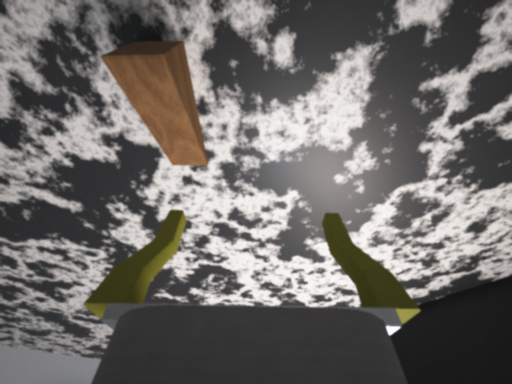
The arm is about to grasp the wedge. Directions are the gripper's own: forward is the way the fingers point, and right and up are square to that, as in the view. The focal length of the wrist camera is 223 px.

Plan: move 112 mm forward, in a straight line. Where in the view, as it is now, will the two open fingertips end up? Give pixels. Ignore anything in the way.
(215, 123) and (297, 125)

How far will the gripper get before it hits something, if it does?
All the way
